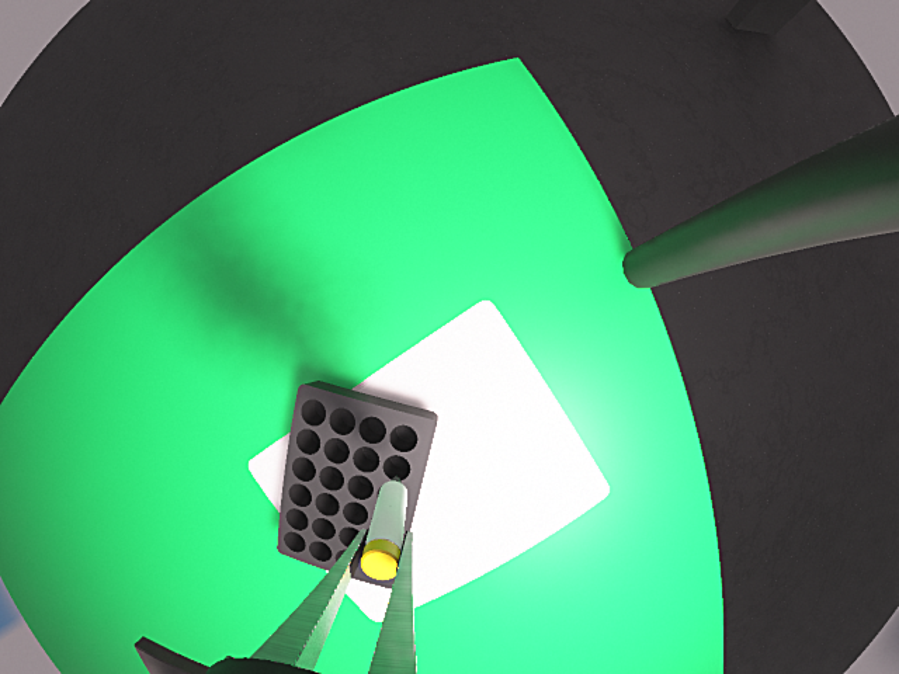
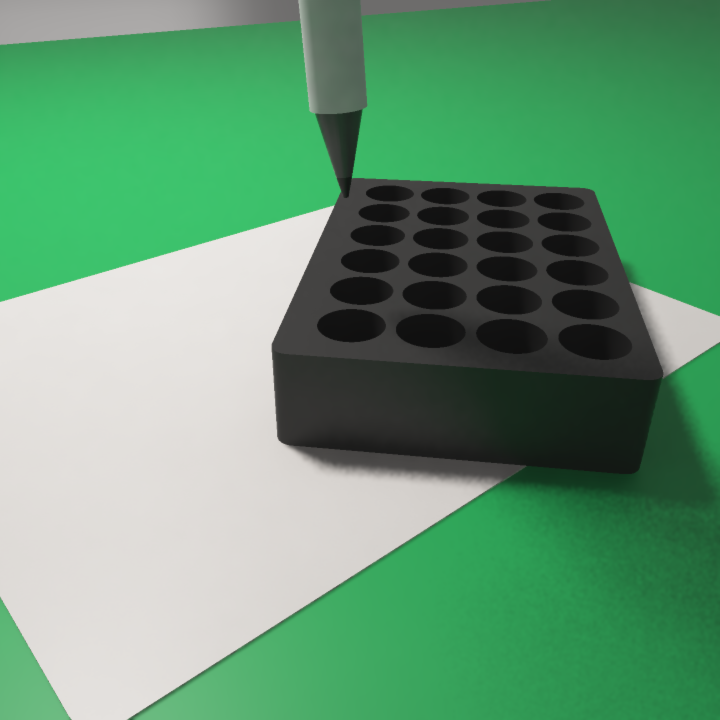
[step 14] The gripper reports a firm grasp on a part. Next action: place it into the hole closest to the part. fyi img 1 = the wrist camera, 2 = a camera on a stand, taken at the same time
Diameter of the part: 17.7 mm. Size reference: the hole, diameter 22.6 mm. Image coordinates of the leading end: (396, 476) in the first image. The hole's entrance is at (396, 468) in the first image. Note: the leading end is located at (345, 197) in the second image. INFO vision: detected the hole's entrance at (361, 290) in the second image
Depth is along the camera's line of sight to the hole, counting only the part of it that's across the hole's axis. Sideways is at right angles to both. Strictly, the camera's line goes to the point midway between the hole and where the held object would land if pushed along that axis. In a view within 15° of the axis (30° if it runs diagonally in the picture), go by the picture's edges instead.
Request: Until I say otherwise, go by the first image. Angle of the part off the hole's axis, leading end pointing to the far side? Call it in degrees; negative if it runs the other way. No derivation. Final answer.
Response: -1
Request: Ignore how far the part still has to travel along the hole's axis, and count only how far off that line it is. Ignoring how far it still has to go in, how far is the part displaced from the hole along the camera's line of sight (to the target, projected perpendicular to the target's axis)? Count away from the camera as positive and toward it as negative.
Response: -8.5 mm
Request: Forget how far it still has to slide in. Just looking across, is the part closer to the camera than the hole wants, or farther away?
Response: closer
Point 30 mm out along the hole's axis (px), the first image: (390, 481)
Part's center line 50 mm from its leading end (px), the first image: (390, 509)
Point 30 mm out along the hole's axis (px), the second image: (362, 209)
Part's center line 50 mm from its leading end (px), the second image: (331, 29)
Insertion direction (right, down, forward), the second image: [0.00, 0.85, 0.53]
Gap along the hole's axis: 36.9 mm
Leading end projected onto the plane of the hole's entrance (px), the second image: (346, 299)
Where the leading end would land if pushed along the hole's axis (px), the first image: (403, 460)
